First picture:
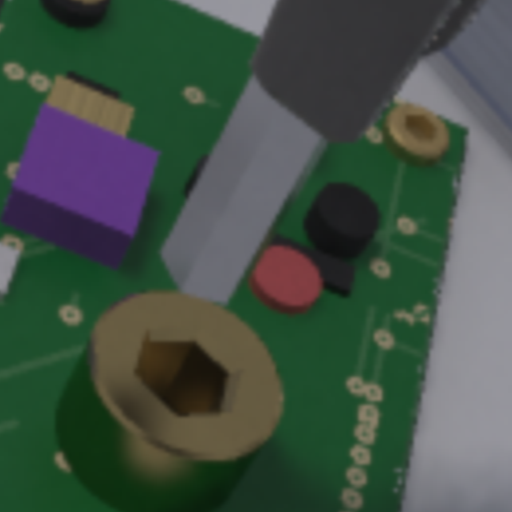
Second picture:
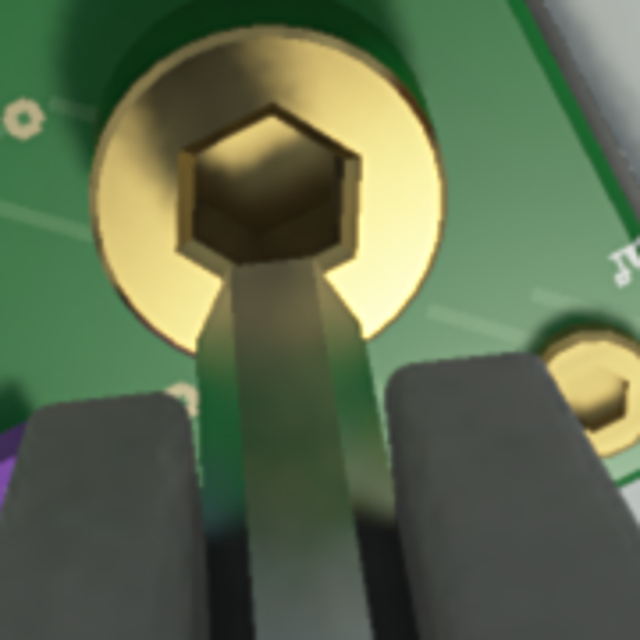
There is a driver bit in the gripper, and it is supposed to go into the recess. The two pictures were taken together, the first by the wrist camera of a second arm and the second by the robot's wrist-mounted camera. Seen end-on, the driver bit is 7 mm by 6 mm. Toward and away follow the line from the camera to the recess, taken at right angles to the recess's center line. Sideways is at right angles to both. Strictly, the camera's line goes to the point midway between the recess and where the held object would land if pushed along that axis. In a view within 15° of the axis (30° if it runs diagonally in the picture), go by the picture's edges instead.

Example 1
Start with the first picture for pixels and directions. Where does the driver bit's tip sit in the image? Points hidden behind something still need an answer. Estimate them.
(202,270)

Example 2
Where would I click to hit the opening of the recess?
(188,370)

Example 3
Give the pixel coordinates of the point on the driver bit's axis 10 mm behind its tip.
(251,180)

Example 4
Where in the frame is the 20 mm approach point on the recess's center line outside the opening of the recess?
(285,202)

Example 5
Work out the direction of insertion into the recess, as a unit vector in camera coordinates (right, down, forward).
[-0.36, 0.49, 0.79]

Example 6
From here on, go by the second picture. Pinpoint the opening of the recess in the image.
(268,204)

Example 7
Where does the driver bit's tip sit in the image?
(278,329)

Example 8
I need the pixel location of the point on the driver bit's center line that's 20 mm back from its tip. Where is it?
(296,490)

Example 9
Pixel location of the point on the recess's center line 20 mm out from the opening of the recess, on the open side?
(284,338)

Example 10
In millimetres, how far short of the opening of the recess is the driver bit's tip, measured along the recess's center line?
9.4 mm

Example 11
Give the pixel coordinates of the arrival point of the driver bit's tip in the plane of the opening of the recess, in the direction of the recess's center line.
(271,266)

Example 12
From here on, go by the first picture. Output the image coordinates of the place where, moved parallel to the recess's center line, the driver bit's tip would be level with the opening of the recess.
(161,346)

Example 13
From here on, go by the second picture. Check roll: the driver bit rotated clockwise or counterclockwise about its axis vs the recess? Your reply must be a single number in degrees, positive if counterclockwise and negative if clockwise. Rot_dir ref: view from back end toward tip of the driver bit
-21

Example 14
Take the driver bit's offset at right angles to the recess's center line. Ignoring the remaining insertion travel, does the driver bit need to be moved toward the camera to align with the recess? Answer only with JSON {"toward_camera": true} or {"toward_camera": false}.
{"toward_camera": true}

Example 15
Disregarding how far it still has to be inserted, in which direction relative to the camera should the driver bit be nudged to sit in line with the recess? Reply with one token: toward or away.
toward
